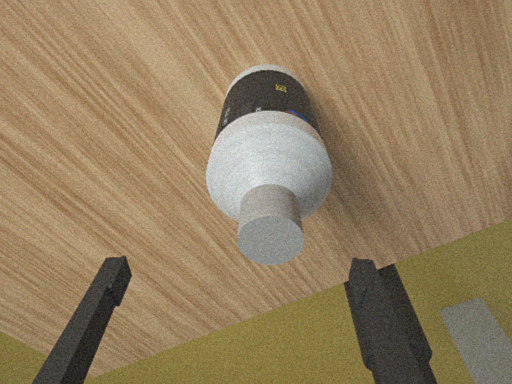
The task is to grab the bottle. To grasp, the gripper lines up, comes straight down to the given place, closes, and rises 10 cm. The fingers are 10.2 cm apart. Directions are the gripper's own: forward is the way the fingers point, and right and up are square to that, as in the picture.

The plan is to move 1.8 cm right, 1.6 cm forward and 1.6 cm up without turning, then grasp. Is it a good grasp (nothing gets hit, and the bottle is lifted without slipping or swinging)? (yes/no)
yes

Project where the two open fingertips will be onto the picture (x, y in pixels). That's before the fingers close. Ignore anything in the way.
(170, 215) and (386, 217)

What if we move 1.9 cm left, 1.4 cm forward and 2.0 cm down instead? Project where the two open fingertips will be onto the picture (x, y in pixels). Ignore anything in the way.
(112, 271) and (303, 273)

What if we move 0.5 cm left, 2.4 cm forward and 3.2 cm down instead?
(146, 271) and (323, 273)

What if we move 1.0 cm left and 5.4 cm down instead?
(134, 331) and (316, 333)

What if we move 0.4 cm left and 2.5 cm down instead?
(133, 298) and (334, 300)

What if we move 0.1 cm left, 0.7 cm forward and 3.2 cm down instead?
(146, 296) and (336, 297)

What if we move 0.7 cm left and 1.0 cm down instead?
(119, 279) and (331, 281)

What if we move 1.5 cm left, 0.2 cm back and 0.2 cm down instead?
(97, 270) and (318, 272)
